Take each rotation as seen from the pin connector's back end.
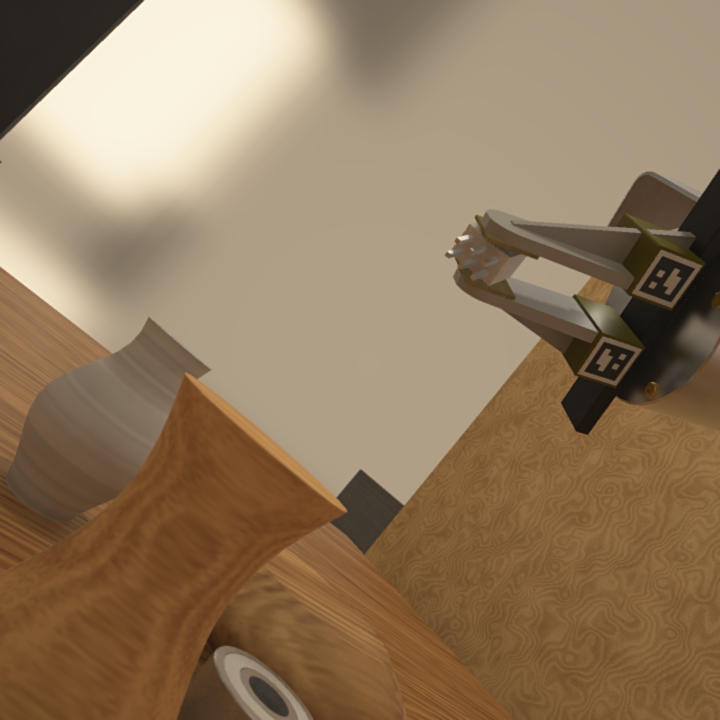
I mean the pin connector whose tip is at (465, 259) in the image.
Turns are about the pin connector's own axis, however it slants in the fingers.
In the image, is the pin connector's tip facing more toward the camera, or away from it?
toward

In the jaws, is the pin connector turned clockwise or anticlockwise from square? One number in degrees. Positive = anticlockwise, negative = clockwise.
9

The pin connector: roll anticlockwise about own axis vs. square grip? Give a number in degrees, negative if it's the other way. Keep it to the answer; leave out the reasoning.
9
